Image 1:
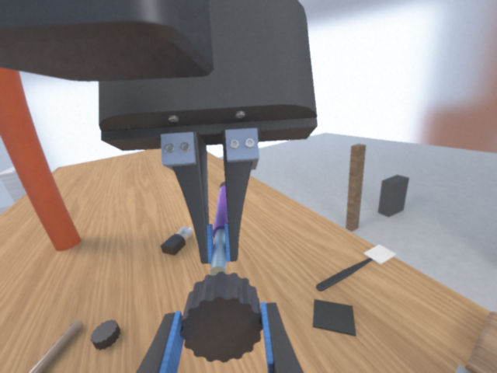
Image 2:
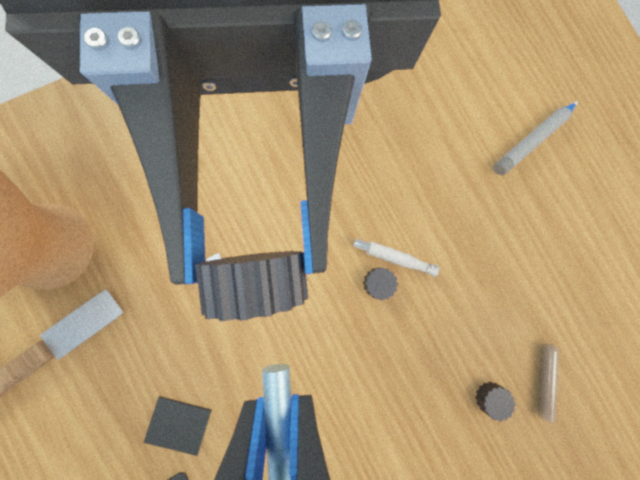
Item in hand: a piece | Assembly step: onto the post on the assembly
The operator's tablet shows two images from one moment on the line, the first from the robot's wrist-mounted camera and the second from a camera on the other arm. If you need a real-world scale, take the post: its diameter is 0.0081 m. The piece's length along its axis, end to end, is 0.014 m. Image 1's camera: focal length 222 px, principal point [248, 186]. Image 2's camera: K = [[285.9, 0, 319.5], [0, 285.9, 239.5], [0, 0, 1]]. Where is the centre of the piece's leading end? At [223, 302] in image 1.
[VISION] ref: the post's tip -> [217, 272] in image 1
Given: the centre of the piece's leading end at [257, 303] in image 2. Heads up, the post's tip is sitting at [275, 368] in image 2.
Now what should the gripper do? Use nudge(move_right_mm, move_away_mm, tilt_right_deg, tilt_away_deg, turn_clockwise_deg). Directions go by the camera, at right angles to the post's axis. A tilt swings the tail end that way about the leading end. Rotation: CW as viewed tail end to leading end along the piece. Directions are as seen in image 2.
nudge(4.4, 1.2, 3, 8, 0)
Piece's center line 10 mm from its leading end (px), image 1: [222, 322]
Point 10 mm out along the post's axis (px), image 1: [216, 288]
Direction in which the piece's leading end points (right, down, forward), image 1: [-0.06, -0.26, 0.96]
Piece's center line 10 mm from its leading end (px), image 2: [253, 270]
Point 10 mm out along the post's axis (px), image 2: [273, 333]
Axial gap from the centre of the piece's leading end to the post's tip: 19.3 mm
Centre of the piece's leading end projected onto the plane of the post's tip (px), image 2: [260, 371]
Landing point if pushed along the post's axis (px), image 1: [225, 268]
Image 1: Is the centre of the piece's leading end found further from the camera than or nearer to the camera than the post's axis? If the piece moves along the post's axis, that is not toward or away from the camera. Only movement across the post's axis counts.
Nearer
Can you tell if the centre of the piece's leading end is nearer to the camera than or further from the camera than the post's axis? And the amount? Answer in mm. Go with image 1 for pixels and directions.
2.5 mm nearer
